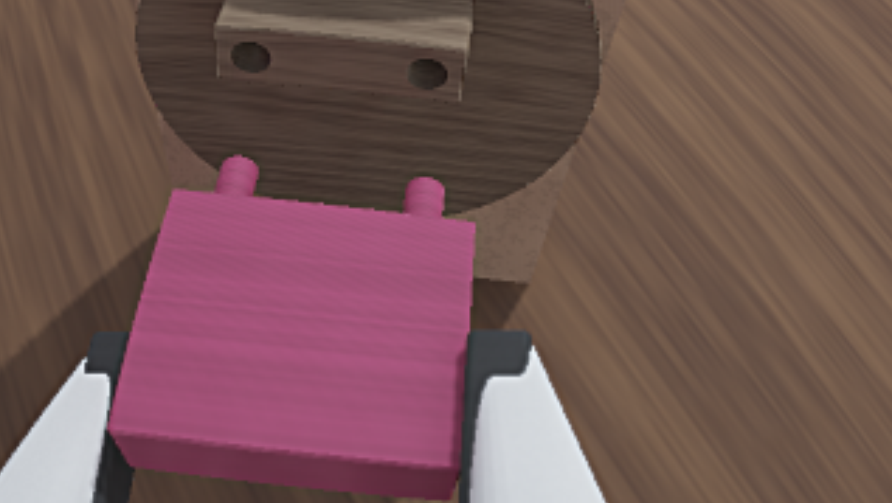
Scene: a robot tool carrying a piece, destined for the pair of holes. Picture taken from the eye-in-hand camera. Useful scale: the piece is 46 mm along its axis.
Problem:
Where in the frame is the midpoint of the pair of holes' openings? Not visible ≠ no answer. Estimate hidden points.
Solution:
x=338, y=64

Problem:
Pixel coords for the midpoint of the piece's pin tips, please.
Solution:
x=332, y=175

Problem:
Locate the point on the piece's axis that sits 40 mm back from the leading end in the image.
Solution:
x=289, y=423

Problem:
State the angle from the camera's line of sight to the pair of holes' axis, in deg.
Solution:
42 deg

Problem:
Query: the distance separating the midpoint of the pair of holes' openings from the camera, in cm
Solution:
13.5 cm

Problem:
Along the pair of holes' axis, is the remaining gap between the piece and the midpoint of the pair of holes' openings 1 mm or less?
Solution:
no

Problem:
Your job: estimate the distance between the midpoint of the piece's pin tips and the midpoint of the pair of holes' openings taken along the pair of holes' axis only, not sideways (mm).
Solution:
17.3 mm

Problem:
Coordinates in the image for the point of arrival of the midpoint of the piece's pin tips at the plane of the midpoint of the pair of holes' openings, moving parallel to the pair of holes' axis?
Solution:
x=349, y=96

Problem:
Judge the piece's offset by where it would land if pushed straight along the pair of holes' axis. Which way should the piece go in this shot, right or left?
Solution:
It should go left.

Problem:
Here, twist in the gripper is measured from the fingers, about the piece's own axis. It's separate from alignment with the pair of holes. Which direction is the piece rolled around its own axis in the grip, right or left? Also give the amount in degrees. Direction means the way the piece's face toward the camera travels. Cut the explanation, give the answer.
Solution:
right, 13 deg

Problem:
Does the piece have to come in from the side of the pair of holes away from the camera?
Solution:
Yes

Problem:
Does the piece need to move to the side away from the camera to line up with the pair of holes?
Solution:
No

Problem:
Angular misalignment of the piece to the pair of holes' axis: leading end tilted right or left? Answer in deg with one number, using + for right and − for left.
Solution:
0

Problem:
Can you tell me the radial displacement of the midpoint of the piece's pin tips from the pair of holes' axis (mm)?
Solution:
6.8 mm
